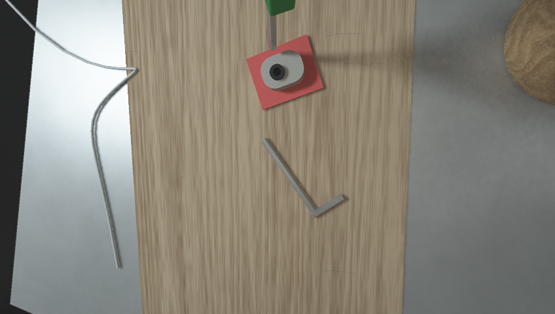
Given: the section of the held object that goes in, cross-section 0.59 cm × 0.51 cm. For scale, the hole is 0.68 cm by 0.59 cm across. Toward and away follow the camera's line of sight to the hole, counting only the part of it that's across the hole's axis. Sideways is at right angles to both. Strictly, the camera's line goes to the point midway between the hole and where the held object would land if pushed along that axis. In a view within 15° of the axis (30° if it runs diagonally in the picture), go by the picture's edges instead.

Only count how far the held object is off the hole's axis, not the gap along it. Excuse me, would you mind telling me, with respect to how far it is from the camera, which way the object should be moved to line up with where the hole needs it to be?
Nearer the camera

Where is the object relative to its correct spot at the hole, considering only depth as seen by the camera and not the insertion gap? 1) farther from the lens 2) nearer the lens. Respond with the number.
1

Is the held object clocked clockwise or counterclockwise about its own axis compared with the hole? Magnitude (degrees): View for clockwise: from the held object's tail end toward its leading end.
Unclear from this view: somewhere between 17° clockwise and 14° counterclockwise. I'd look again from closer, or from another side.

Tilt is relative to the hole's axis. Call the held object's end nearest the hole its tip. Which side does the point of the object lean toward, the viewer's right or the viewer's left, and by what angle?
The viewer's left, 11°

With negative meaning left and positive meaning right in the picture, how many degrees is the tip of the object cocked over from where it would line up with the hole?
-11°
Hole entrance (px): (276, 71)
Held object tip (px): (272, 47)
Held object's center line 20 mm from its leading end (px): (272, 33)
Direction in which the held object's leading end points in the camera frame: [0.02, -0.01, 1.00]

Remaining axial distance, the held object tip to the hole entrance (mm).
Unclear at this size: roughly 0 to 20 mm. A closer look would help.
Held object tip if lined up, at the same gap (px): (276, 70)
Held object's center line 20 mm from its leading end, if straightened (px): (267, 36)
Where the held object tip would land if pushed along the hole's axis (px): (273, 48)
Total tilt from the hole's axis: 11°
